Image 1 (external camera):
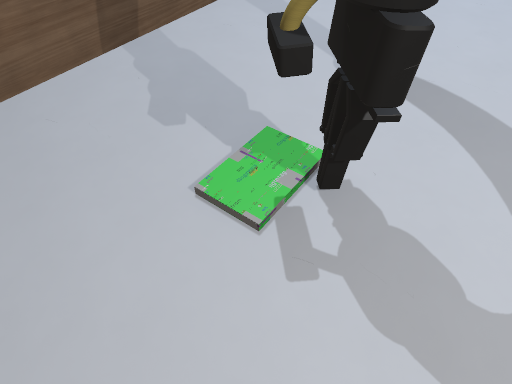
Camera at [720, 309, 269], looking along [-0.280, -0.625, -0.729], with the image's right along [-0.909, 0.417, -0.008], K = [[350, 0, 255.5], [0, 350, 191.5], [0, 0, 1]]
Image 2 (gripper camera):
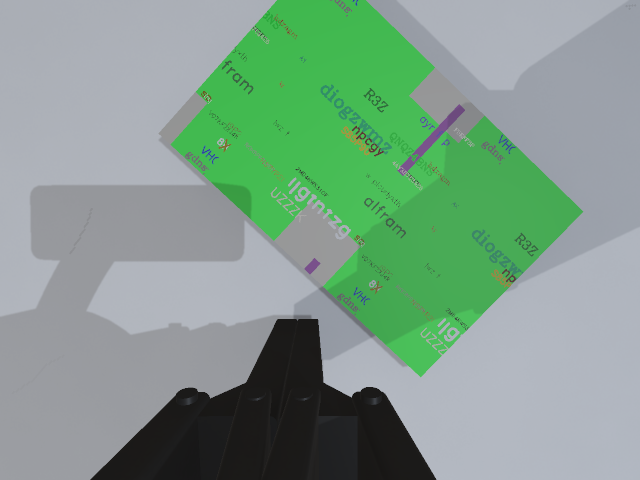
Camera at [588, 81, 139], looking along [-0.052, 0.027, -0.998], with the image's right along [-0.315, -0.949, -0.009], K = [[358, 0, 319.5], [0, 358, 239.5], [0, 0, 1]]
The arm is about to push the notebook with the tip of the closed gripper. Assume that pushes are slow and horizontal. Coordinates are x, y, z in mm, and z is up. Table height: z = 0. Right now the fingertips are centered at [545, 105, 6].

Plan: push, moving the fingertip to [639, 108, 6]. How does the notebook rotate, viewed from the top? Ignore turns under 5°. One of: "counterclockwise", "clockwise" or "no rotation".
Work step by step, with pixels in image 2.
The push goes from [297, 346] to [209, 109].
In image 2, it goes mostly up.
The center of mass is at [369, 174].
The push's line passes left of the center of mass.
Pushing up, left of the center of mass, turns it clockwise.
Answer: clockwise
